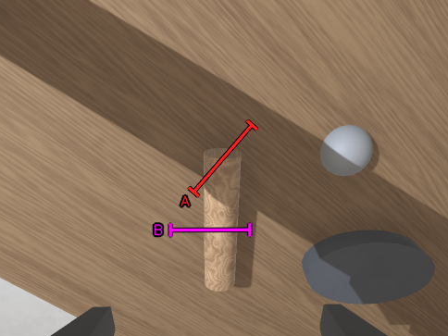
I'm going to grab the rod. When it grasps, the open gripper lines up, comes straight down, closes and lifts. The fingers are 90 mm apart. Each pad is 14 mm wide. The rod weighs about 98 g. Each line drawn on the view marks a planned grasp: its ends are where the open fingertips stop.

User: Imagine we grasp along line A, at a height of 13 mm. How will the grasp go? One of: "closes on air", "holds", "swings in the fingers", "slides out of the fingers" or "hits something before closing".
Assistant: slides out of the fingers
